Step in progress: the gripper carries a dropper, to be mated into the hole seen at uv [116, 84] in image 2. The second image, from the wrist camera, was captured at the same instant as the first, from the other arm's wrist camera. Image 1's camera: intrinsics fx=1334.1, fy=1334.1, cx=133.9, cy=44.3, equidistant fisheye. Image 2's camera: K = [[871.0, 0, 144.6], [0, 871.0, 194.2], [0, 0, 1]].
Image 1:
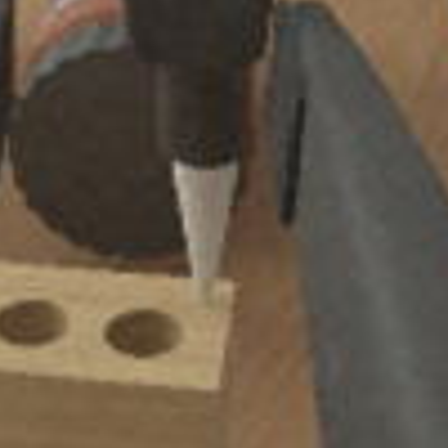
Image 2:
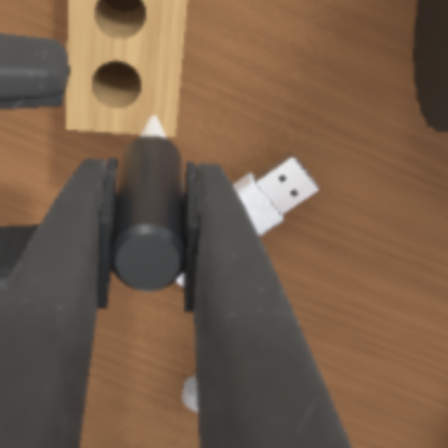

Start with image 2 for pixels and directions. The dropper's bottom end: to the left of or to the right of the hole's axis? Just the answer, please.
Right
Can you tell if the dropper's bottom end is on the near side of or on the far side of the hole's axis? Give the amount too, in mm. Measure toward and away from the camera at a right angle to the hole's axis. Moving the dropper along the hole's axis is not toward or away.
6.8 mm to the far side
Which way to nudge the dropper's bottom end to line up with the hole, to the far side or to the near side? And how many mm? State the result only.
6.8 mm to the near side
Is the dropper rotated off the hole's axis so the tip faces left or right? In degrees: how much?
0.1° right
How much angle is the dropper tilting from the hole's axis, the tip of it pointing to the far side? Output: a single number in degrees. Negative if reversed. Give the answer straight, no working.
0.7
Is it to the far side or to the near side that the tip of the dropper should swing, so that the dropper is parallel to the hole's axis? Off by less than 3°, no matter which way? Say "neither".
neither
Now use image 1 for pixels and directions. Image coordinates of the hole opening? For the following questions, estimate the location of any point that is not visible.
(143, 332)
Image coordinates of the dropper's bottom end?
(204, 299)
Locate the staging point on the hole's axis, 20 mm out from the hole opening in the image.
(143, 202)
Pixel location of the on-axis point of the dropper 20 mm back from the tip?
(205, 171)
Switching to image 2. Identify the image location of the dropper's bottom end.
(153, 119)
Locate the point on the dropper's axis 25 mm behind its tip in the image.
(151, 166)
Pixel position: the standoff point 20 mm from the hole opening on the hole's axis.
(111, 119)
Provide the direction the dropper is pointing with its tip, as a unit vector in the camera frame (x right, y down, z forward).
[0.02, -0.42, 0.91]
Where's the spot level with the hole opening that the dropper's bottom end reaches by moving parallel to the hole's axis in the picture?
(153, 119)
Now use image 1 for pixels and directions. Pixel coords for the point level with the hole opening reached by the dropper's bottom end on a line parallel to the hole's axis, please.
(204, 300)
